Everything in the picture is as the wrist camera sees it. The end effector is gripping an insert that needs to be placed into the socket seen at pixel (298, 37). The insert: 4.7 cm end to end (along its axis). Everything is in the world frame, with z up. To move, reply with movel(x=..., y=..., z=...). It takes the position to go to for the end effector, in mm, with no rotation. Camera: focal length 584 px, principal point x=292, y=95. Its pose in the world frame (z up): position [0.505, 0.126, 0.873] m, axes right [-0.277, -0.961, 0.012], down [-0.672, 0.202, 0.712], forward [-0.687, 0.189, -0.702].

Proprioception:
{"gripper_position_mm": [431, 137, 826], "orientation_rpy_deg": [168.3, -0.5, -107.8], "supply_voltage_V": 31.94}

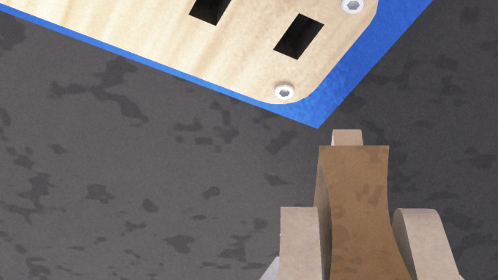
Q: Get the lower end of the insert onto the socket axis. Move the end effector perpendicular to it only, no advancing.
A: movel(x=437, y=143, z=826)
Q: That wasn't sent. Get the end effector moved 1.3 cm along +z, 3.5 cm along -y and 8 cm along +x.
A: movel(x=511, y=102, z=839)
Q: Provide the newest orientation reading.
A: [168.3, -0.5, -107.8]
